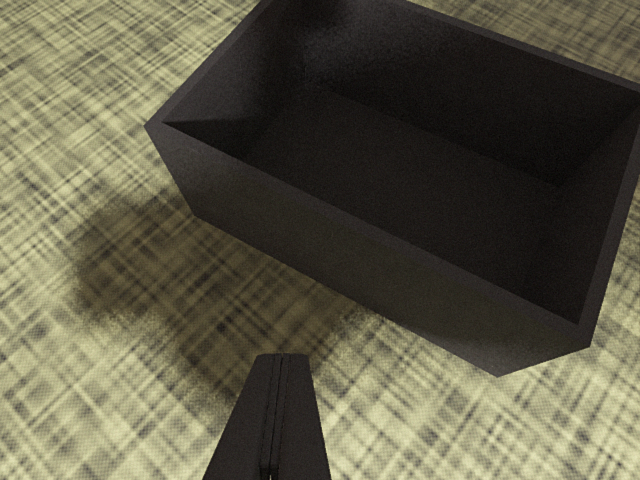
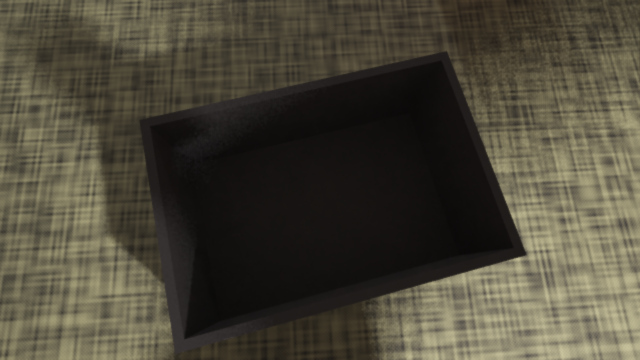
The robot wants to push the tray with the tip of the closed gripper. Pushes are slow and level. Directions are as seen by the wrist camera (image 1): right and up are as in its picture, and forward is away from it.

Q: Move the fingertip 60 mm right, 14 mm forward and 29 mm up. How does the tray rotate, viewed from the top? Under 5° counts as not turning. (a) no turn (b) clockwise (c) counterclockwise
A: c

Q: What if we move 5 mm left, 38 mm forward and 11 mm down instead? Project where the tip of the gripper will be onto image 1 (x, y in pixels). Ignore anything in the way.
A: (279, 358)

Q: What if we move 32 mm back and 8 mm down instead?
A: (268, 446)

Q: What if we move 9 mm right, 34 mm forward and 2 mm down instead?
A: (315, 336)

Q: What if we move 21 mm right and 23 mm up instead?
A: (358, 274)

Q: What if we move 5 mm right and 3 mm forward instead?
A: (303, 356)

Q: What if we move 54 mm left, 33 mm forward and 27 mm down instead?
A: (138, 409)
